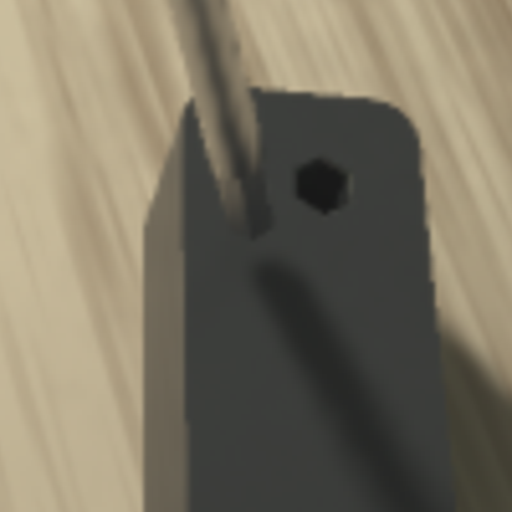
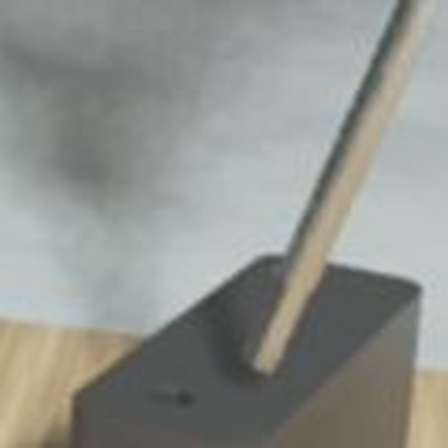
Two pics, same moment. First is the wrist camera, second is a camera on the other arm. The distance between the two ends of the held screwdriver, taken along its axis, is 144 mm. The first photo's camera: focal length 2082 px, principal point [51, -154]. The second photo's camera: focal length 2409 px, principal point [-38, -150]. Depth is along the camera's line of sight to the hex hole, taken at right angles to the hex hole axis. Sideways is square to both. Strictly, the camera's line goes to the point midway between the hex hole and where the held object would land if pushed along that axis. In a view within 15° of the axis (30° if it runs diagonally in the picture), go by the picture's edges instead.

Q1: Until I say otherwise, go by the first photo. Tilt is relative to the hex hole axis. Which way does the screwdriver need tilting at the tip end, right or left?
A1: Left
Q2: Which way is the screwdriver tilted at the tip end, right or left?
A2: Right
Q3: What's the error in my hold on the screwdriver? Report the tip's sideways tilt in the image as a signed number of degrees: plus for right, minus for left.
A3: 17°
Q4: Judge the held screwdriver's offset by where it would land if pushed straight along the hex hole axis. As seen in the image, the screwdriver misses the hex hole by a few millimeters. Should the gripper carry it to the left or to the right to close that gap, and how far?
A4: To the right, 4 mm
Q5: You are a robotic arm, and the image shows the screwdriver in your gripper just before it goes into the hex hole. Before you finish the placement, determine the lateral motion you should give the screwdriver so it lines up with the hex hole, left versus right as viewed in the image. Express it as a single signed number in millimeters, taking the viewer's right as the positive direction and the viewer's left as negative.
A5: +4 mm
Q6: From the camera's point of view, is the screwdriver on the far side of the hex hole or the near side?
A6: The near side
